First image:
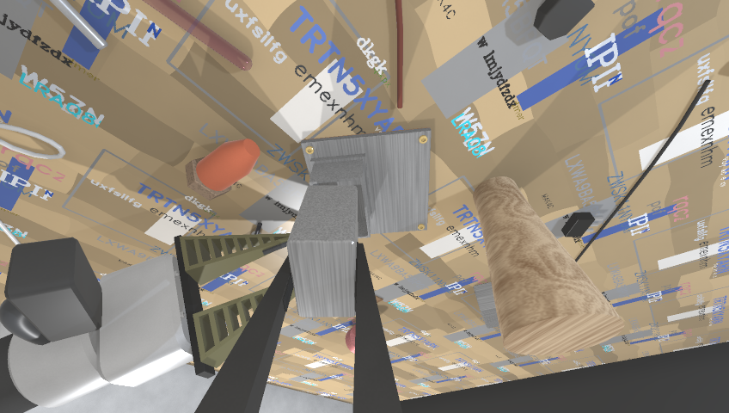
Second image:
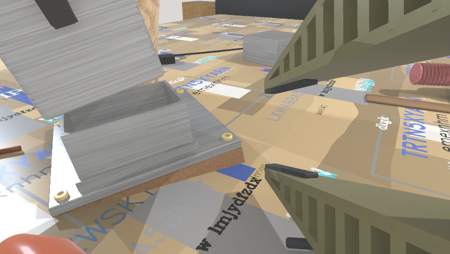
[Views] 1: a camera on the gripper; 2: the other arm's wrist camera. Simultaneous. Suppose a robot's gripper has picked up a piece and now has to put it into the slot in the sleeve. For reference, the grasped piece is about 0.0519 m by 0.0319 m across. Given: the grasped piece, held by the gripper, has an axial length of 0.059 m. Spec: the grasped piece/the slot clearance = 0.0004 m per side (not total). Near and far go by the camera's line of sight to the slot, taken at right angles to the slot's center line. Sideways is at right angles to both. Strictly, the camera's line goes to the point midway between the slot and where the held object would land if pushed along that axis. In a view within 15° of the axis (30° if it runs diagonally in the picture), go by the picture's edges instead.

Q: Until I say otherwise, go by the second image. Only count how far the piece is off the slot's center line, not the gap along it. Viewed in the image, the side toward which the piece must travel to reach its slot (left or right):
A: Right

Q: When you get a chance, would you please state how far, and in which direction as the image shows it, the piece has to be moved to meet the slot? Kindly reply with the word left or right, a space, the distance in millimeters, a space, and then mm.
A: right 3.8 mm

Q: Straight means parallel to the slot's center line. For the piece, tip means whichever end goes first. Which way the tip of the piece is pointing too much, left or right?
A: It points too much to the right.

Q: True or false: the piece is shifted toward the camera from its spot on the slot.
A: True

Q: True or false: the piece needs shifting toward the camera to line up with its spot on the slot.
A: False

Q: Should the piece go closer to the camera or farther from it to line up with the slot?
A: Farther
